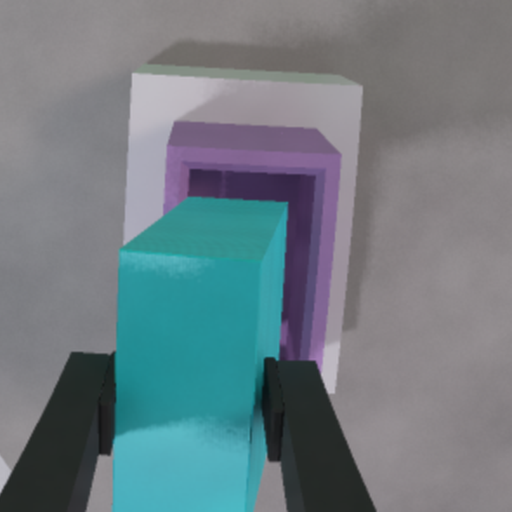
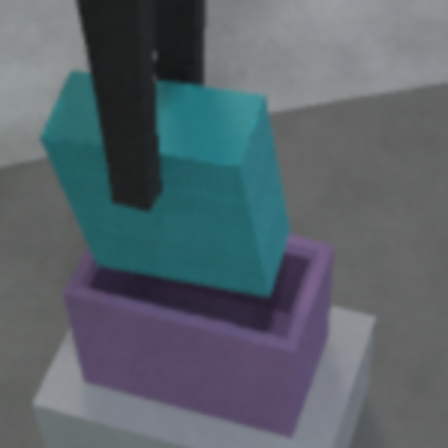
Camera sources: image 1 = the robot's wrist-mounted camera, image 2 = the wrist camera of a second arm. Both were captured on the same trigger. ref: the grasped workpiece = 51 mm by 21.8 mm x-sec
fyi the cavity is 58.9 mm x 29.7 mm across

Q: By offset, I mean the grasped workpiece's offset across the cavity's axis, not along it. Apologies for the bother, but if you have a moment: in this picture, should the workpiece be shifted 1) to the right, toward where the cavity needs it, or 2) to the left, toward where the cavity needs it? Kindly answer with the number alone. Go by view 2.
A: 1
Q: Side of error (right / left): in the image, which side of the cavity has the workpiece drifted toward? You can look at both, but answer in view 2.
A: Left
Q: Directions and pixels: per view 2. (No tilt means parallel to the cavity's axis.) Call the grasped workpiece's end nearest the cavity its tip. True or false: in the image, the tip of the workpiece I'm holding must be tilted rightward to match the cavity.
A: False
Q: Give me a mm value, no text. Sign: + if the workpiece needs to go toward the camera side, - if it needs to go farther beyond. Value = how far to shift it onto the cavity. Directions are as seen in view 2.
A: -2.9
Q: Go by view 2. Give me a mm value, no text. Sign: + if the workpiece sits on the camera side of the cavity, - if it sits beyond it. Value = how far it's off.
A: 2.9
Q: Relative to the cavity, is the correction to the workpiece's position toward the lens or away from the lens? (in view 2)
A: Away from the lens
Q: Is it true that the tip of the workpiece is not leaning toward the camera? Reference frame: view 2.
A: Yes
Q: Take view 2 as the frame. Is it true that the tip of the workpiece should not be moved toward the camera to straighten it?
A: No
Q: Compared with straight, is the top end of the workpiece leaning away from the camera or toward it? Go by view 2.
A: Toward
